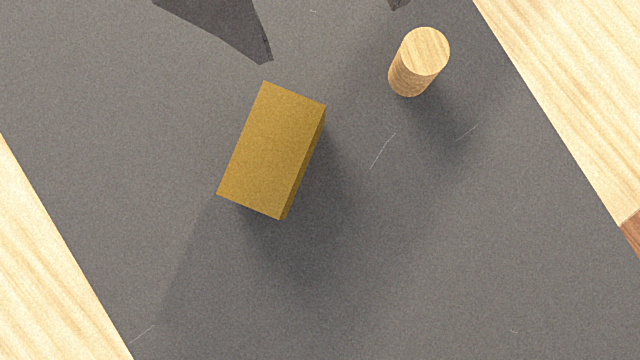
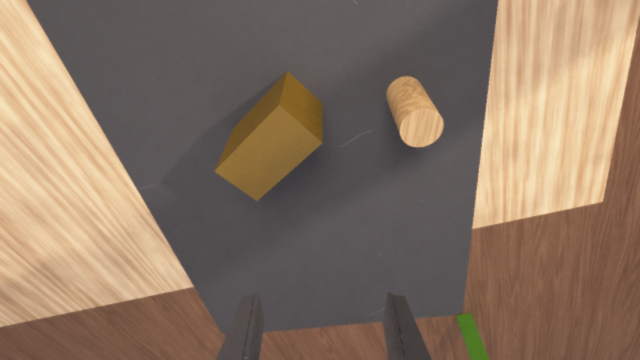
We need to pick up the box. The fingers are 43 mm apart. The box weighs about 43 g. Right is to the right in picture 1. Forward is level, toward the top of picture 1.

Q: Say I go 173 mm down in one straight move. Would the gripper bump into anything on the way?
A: Yes
